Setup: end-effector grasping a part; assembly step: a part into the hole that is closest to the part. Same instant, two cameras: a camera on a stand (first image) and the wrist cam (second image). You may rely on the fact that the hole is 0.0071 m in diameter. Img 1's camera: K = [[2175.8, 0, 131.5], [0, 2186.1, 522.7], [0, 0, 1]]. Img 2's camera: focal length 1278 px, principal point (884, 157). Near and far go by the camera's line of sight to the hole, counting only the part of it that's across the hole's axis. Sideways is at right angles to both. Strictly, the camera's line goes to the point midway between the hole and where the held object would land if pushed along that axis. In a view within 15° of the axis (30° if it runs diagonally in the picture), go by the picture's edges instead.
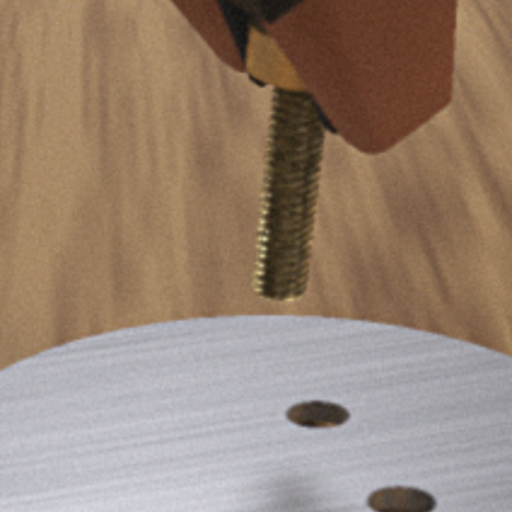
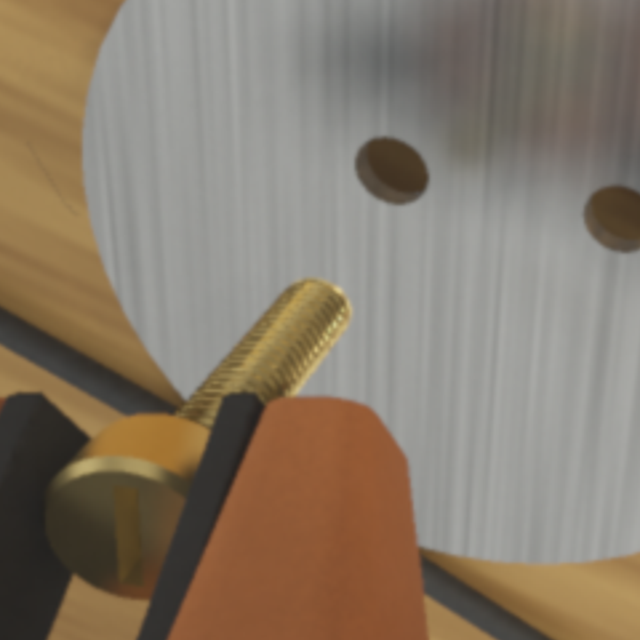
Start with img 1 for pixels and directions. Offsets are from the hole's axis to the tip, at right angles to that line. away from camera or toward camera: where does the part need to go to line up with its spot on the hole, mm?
away from camera, 2.7 mm

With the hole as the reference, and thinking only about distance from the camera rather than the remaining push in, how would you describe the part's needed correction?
Further from the camera

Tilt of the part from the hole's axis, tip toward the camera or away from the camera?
Away

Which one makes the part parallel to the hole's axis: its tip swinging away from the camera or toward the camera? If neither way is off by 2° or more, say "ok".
Toward

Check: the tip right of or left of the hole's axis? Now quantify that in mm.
4.5 mm left

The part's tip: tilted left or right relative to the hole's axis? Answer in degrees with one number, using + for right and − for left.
-5

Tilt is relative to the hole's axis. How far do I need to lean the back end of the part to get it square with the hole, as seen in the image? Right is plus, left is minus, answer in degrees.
-5°

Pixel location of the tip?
(278, 291)

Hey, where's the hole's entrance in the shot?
(317, 414)

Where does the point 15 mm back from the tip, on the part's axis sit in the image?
(293, 156)

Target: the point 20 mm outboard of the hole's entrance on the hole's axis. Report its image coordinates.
(322, 241)

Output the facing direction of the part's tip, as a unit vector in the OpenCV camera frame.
[-0.07, 0.85, 0.53]

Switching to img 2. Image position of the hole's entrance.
(391, 171)

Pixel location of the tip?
(317, 307)

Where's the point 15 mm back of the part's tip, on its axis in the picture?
(234, 408)

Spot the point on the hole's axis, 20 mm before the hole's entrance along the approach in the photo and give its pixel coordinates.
(280, 280)

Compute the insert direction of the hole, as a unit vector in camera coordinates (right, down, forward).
[0.09, -0.42, 0.90]

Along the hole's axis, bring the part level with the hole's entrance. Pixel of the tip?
(397, 220)

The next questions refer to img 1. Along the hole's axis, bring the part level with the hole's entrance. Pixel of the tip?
(275, 424)

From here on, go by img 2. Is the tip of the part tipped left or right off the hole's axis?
Left
